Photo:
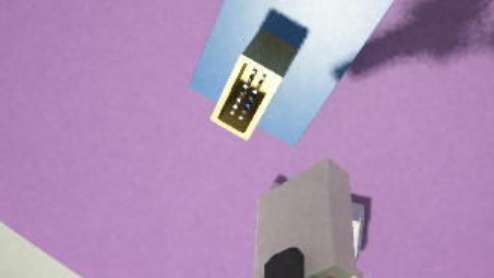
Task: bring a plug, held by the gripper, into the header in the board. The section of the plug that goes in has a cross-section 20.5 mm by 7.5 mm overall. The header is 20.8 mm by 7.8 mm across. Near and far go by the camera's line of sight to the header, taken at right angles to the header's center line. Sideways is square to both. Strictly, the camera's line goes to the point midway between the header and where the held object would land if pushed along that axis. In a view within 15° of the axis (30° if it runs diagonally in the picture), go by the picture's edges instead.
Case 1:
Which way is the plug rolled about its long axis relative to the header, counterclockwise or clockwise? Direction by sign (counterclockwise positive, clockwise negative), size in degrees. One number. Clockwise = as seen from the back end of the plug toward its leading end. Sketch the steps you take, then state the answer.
Across its leading end, its midline runs from (268, 205) to (339, 164)
Matched to the header, that would run from (284, 212) to (322, 156)
So it's rolled about 24° clockwise
Answer: -24

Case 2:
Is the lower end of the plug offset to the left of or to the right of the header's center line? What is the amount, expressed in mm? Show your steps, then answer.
Leading end at (302, 186), header at (244, 99)
Gap along the axis ≈ 15.4 mm
Pushed straight in, it lands at (322, 140)
Its miss has a component of 88.2 px right
Scale that way ≈ 4.28 px/mm
Offset = 88.2 / 4.28 = 20.6 mm
Answer: Right, 20.6 mm

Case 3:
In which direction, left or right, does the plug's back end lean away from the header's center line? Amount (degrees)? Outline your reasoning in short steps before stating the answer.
Leading end at (302, 186)
10 mm back along its center line: (302, 223)
If it were straight, that would be at (287, 220)
The difference has a component of 15.1 px right
At about 4.85 px/mm, that's 15.1 / 4.85 = 3.1 mm
Its back end leans asin(3.1 / 10) = 18° that way, so its leading end points left
Answer: Right, 18°

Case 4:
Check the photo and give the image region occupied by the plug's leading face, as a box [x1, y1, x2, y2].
[256, 155, 350, 212]

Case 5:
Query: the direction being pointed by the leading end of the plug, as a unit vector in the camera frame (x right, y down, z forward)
[-0.02, -0.73, 0.68]

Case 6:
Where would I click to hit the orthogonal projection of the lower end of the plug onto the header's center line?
(217, 142)

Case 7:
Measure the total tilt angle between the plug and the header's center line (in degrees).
18°
